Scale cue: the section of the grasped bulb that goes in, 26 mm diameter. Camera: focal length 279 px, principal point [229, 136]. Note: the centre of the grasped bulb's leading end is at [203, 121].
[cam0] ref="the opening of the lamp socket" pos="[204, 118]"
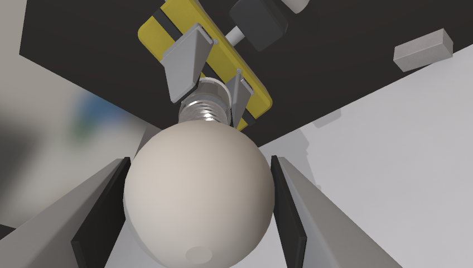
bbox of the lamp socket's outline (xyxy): [180, 95, 229, 139]
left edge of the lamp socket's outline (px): [180, 115]
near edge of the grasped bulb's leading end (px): [206, 100]
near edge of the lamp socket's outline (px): [207, 95]
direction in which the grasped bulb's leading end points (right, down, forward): [-0.07, -0.49, 0.87]
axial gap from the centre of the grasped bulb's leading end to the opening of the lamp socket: 11.5 mm
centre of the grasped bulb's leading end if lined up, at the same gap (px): [204, 126]
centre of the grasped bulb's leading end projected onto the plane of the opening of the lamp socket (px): [204, 113]
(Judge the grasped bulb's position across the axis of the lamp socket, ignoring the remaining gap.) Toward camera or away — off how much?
3.1 mm toward the camera.
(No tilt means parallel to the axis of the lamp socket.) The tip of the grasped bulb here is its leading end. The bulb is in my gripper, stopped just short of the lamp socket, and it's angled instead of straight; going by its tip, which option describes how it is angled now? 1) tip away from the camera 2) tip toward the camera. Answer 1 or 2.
2
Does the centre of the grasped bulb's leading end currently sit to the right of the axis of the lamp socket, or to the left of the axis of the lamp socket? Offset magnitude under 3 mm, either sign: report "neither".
neither
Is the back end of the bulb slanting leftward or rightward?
It slants rightward.
